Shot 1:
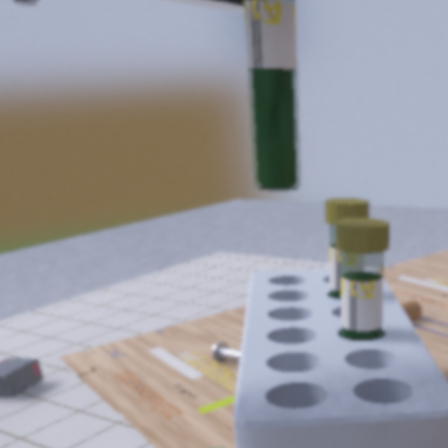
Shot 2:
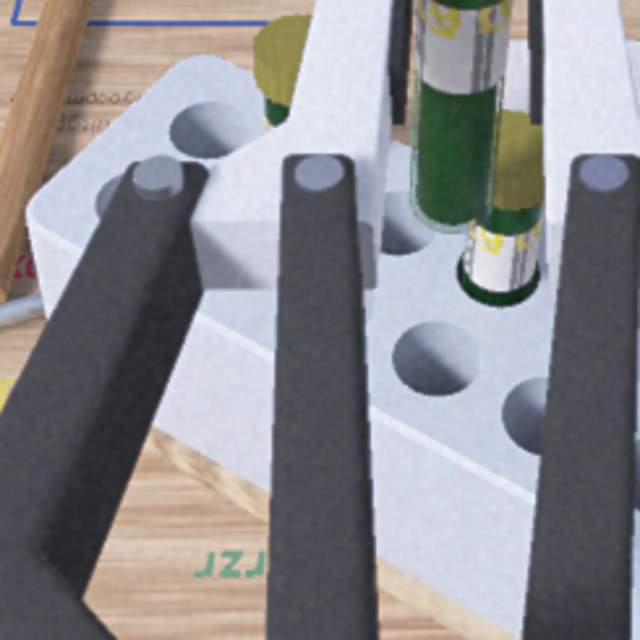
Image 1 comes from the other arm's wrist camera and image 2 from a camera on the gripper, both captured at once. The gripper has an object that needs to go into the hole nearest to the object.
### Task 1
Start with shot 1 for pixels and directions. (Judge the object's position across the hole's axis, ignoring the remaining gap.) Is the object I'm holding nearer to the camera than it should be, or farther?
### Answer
It's nearer than it should be.

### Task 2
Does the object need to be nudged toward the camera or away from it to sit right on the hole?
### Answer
Away from it
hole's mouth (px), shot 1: x=292, y=335
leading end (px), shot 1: x=277, y=188
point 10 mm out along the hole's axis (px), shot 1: x=291, y=301
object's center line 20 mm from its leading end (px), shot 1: x=274, y=105
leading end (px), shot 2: x=451, y=204
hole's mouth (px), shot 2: x=436, y=358
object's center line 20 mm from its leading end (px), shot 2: x=457, y=105
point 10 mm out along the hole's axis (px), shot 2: x=439, y=320
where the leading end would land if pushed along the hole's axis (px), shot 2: x=437, y=373
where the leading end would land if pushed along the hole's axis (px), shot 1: x=283, y=337

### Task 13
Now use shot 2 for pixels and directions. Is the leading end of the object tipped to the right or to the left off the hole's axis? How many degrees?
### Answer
1° right
